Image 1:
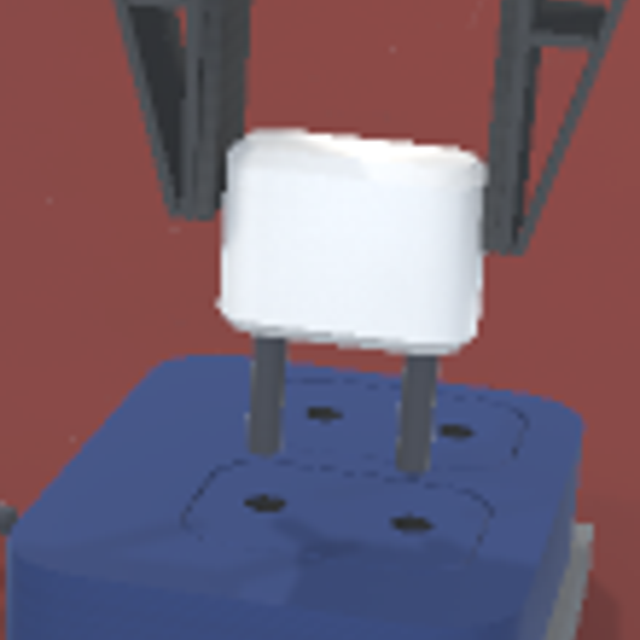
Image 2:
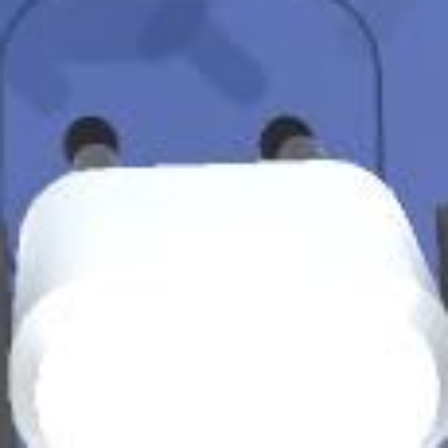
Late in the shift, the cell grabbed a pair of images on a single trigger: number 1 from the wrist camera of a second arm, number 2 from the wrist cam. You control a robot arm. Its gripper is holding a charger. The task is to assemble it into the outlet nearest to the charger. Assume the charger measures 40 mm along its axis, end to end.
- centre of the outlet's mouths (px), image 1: (338, 514)
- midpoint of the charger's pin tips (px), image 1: (337, 460)
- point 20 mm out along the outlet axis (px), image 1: (349, 366)
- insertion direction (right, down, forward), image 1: [-0.07, 0.94, 0.35]
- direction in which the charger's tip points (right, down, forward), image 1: [-0.07, 0.94, 0.35]
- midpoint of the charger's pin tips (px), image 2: (198, 162)
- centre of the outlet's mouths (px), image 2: (189, 145)
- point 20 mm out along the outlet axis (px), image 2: (203, 235)
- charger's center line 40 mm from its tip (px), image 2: (236, 388)
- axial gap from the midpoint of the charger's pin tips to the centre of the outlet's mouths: 7.8 mm
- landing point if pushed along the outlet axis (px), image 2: (193, 130)
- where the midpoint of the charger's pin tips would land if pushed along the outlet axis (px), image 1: (333, 517)

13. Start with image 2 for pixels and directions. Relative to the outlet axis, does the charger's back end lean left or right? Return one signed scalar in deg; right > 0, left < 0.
0

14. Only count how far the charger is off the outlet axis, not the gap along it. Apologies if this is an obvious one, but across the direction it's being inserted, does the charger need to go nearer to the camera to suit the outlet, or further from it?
further

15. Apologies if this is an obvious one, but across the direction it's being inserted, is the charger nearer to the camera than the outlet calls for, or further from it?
nearer

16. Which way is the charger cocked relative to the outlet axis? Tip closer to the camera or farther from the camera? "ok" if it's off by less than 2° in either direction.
ok
